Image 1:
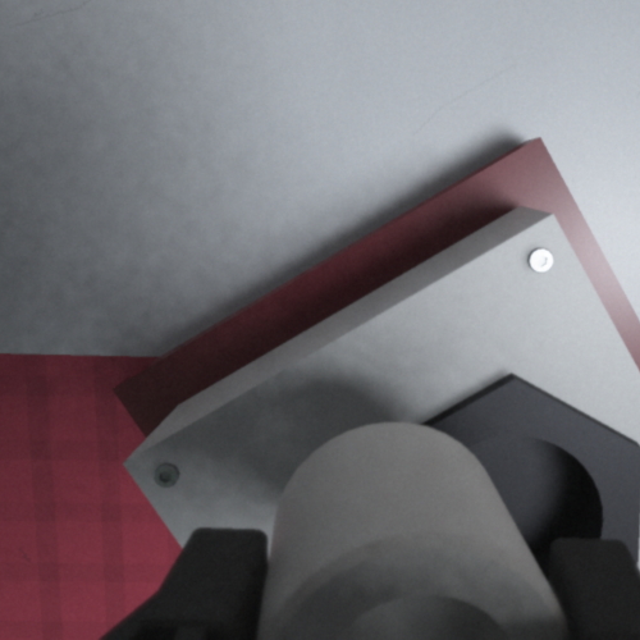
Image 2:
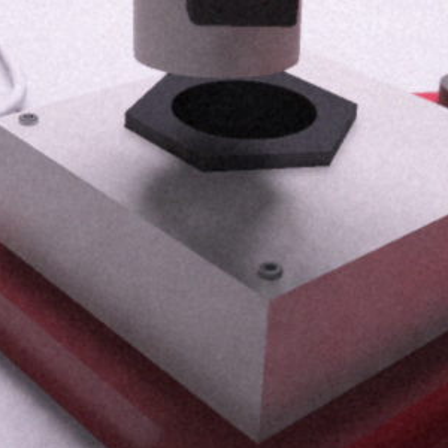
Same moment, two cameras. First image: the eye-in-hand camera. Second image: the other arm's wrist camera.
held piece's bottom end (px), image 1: (389, 530)
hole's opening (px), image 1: (512, 522)
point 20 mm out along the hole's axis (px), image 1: (536, 598)
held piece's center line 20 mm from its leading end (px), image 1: (407, 631)
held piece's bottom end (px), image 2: (216, 55)
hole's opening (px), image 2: (244, 108)
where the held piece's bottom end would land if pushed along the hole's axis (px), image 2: (212, 153)
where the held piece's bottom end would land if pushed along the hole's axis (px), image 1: (390, 464)

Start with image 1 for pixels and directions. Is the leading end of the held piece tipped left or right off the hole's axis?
left

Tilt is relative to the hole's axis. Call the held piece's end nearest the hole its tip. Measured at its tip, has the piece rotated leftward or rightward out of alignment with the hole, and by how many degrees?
Leftward, 6°

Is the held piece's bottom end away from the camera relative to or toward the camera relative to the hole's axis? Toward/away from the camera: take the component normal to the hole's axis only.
toward

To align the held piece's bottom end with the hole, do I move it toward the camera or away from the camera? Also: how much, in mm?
away, 13.9 mm

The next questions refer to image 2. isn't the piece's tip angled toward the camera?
yes

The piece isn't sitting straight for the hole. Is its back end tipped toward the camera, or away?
Away
